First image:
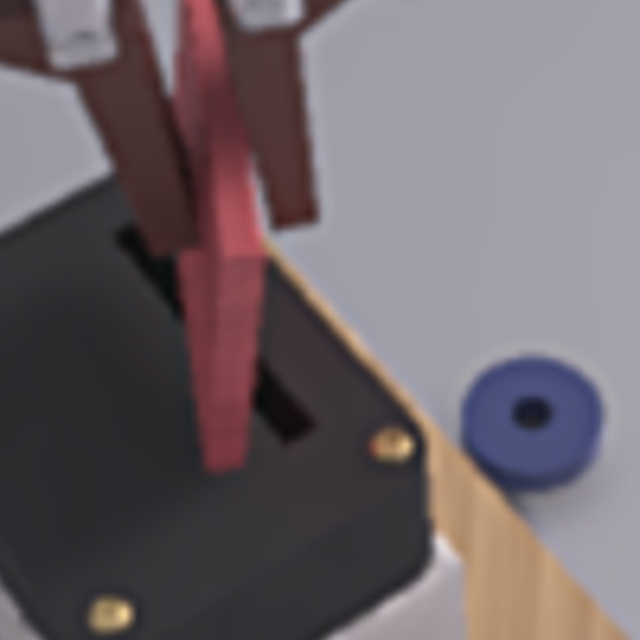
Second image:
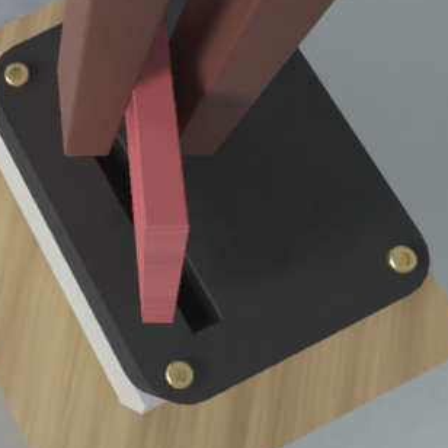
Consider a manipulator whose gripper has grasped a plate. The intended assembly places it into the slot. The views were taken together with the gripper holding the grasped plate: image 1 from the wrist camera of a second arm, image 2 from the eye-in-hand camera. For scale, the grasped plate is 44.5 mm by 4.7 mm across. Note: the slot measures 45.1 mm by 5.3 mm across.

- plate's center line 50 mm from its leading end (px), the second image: (148, 56)
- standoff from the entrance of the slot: 4.2 mm
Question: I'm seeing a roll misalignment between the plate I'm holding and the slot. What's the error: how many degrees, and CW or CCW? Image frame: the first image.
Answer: 26° CW
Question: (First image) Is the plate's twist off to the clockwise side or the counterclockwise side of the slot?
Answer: clockwise
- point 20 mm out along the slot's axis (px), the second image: (159, 187)
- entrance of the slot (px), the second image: (140, 206)
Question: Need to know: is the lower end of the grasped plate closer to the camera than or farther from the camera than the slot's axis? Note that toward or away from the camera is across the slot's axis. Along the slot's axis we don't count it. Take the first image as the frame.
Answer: closer
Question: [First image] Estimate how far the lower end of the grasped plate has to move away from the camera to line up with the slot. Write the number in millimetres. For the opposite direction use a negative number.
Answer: 2.0
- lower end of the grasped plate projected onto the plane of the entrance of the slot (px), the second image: (142, 195)
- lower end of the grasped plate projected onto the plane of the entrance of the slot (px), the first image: (207, 338)
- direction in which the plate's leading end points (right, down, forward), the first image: [-0.17, 0.52, 0.84]
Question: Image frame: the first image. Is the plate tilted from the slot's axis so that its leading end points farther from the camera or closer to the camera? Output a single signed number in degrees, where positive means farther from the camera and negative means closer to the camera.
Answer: 10
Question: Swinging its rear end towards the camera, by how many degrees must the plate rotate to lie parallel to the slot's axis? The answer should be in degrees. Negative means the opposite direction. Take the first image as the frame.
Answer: -10
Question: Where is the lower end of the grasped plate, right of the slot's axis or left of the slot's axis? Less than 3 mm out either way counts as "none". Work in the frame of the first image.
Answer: none
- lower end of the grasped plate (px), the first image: (204, 319)
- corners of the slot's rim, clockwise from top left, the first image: (108, 233), (140, 216), (318, 426), (284, 446)
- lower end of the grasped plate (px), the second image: (145, 191)
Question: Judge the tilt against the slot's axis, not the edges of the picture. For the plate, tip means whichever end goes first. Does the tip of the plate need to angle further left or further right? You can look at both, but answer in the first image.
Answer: Further right
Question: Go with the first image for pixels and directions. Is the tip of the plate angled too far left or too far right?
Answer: Too far left
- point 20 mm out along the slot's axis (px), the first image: (191, 230)
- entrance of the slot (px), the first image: (208, 326)
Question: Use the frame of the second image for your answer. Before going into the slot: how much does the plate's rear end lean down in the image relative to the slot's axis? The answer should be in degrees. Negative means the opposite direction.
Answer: -10
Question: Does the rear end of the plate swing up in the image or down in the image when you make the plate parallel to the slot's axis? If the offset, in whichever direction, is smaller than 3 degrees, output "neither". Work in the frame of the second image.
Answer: down
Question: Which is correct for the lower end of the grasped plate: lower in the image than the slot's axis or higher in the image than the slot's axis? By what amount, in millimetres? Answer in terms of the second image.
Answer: higher, 2.0 mm
